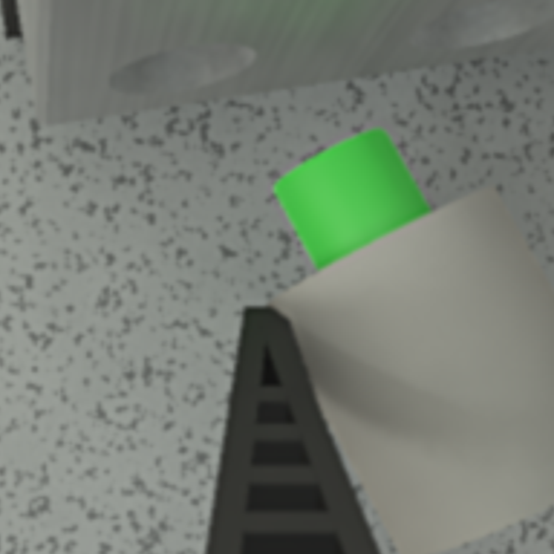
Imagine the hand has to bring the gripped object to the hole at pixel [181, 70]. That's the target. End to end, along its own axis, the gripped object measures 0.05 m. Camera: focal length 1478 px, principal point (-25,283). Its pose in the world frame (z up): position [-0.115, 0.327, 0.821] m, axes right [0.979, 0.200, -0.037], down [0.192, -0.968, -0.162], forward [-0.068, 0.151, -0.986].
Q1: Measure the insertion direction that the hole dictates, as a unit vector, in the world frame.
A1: [-0.34, 0.94, 0.00]
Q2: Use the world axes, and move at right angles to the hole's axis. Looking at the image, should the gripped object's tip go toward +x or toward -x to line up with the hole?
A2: -x
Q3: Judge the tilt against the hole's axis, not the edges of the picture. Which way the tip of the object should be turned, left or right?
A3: It should be turned to the right.
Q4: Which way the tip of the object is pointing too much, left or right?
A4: It points too much to the left.
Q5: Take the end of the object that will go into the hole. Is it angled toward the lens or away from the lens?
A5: Toward the lens
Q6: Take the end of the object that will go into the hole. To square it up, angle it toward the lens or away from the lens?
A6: Away from the lens
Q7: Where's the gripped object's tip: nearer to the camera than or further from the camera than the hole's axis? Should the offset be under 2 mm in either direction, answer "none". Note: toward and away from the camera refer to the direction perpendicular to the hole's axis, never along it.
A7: further
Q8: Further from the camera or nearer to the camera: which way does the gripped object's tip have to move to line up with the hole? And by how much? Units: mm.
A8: 15.2 mm nearer
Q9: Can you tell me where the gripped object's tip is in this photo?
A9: (327,157)
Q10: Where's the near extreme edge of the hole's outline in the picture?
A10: (174,49)
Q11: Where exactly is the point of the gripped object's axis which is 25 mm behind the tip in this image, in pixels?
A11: (421,325)
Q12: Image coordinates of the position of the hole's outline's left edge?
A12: (109,85)
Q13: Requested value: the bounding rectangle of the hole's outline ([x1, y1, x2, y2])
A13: [108, 43, 255, 94]
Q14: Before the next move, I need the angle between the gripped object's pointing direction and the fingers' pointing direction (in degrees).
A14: 60
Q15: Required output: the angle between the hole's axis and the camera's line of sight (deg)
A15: 74
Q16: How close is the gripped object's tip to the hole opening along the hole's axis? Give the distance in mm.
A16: 11.3 mm
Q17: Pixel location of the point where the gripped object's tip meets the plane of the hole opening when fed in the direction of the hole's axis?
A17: (311,75)
